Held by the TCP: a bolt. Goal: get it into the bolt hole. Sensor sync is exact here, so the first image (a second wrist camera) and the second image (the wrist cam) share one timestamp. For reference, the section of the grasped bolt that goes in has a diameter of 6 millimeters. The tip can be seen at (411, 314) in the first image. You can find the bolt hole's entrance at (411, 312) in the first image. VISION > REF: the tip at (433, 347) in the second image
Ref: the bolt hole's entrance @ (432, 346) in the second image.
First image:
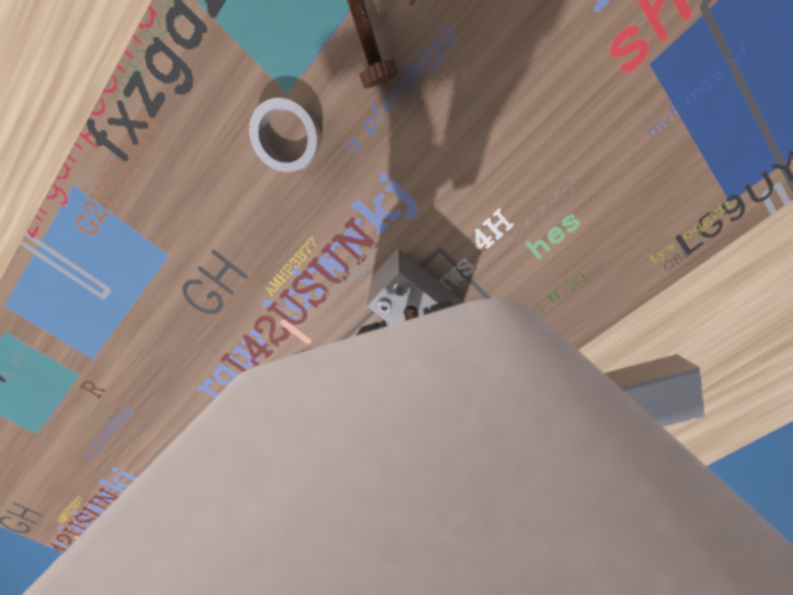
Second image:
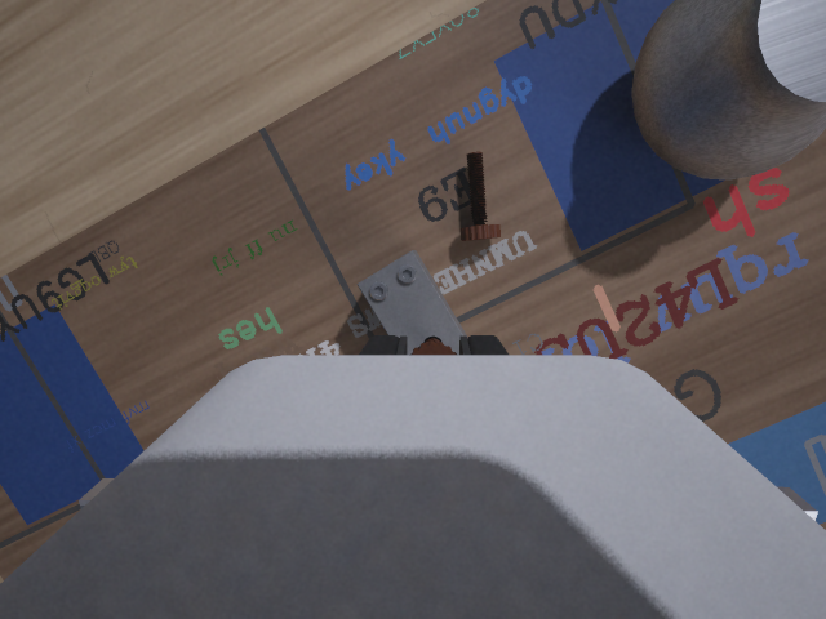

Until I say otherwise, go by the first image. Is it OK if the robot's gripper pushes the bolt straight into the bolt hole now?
Yes. It's lined up and straight, so push it straight in.
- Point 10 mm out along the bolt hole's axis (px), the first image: (412, 323)
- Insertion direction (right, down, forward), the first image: [0.00, -0.41, 0.91]
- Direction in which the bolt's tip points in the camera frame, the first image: [0.00, -0.41, 0.91]
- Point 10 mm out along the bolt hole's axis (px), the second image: (433, 353)
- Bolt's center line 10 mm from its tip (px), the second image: (433, 354)
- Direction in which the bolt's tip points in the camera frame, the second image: [0.04, -0.14, 0.99]
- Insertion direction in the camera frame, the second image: [0.04, -0.14, 0.99]
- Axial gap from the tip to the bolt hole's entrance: 0.002 m
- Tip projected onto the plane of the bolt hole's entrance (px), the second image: (432, 346)
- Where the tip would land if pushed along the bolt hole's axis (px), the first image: (411, 312)
